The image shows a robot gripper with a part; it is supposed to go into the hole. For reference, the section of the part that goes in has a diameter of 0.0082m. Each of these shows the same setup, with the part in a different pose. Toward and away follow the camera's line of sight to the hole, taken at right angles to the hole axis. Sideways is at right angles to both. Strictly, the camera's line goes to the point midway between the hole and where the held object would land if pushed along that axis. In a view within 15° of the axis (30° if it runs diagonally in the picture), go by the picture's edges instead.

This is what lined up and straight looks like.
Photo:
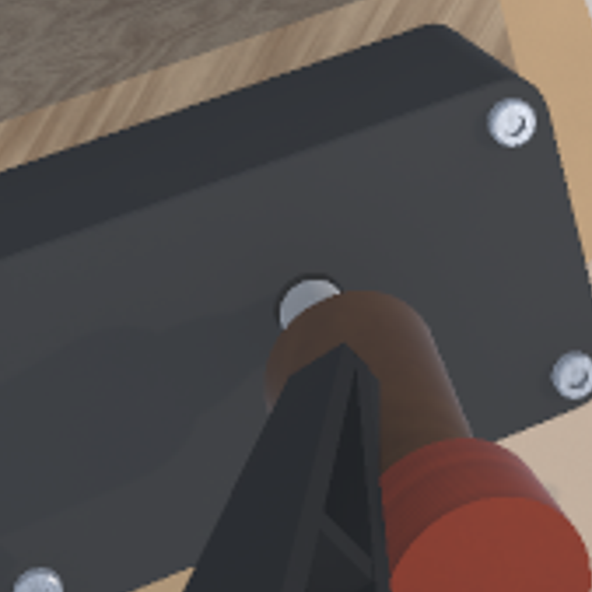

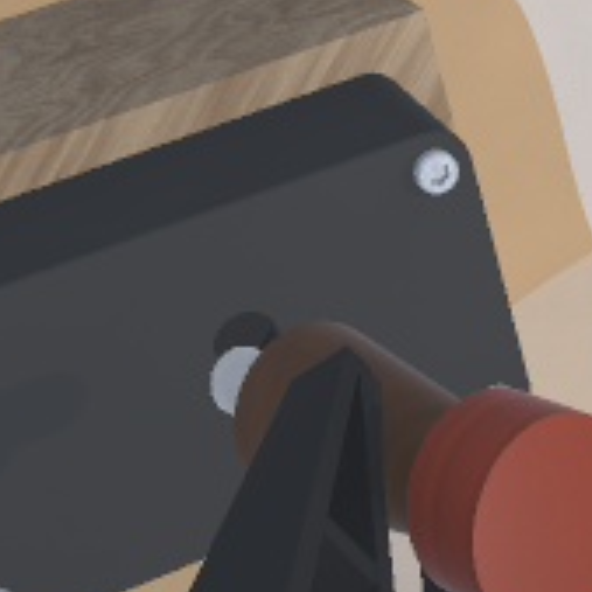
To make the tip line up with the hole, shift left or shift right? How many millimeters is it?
2.8 mm right

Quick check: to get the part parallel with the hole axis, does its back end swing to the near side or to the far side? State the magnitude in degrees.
5° to the far side

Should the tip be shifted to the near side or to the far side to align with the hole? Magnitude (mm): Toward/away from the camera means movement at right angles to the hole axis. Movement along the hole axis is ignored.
5.3 mm to the far side

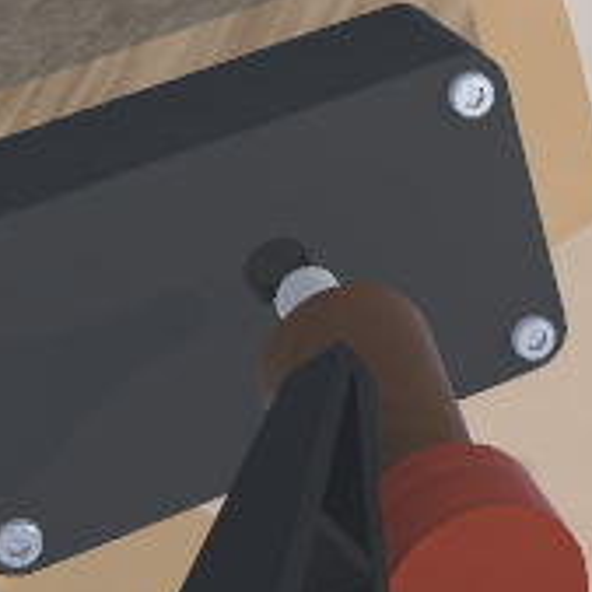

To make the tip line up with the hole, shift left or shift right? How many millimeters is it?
1.4 mm left

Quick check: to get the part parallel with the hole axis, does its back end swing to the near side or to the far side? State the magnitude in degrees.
2° to the near side

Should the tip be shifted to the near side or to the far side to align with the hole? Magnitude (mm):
0.5 mm to the far side

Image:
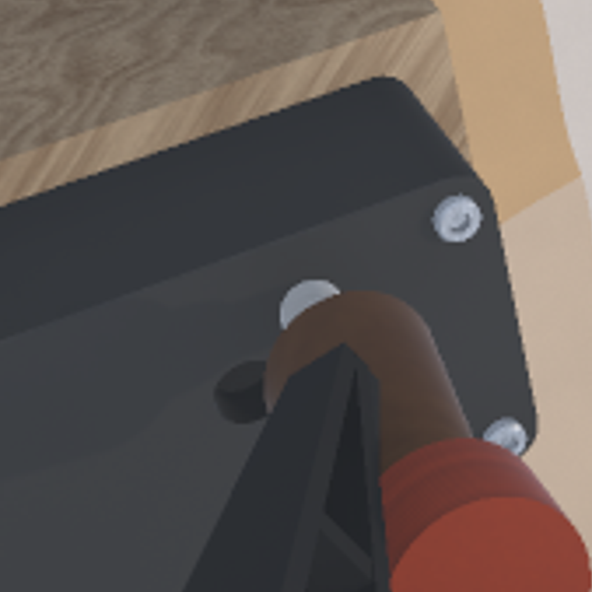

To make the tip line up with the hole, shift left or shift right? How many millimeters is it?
11.1 mm left

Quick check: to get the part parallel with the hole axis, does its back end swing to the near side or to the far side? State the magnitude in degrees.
10° to the far side

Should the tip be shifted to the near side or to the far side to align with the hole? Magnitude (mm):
8.3 mm to the far side

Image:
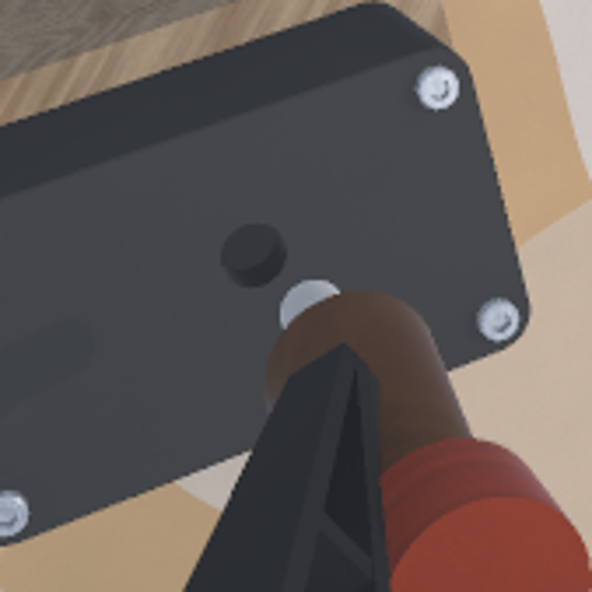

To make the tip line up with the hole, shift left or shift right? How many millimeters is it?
2.8 mm left

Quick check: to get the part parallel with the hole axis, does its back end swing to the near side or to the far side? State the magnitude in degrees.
0°

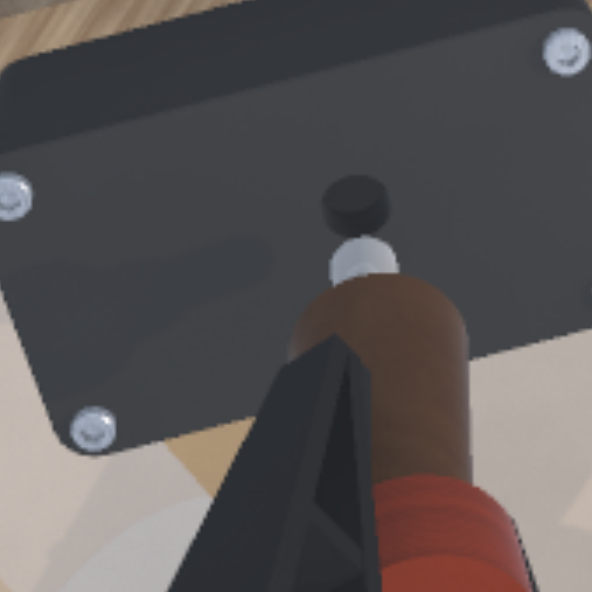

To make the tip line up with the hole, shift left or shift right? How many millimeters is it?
0.5 mm right

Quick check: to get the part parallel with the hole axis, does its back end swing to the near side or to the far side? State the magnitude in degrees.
0°

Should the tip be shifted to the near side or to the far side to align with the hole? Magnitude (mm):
1.8 mm to the near side

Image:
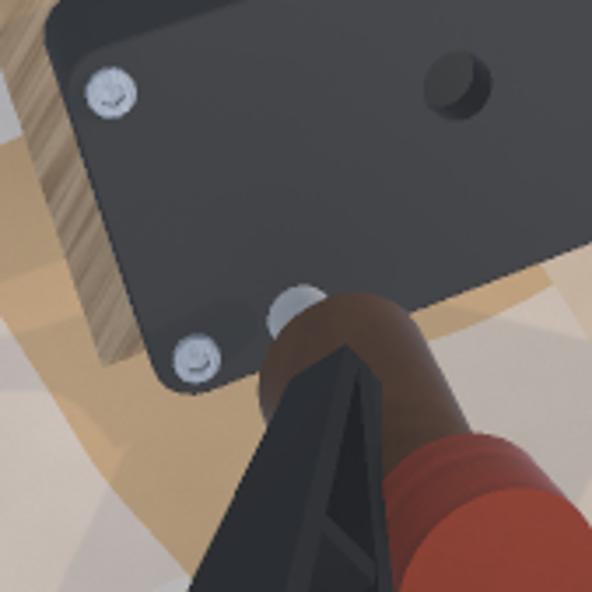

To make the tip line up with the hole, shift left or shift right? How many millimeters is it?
22.6 mm right

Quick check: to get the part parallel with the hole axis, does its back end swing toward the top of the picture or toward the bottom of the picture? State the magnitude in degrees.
1° down

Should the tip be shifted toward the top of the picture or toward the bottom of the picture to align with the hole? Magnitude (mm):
25.9 mm up

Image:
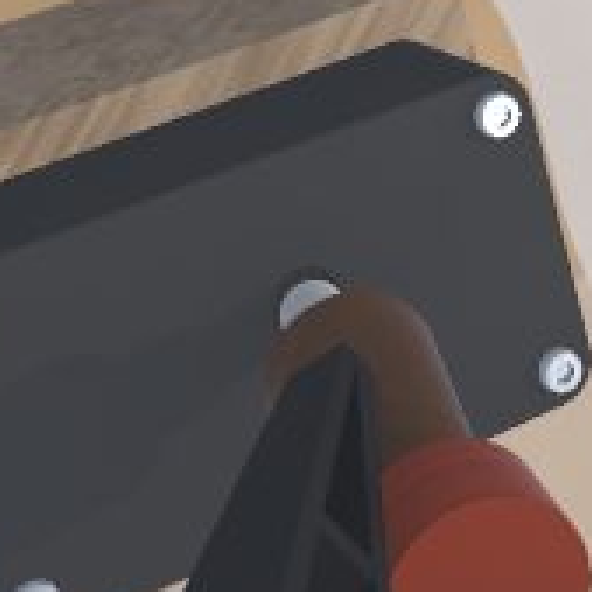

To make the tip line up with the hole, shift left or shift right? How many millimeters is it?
0.2 mm right

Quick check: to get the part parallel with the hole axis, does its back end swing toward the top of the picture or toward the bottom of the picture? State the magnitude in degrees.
5° up

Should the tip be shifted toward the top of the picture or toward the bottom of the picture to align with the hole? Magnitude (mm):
0.2 mm up
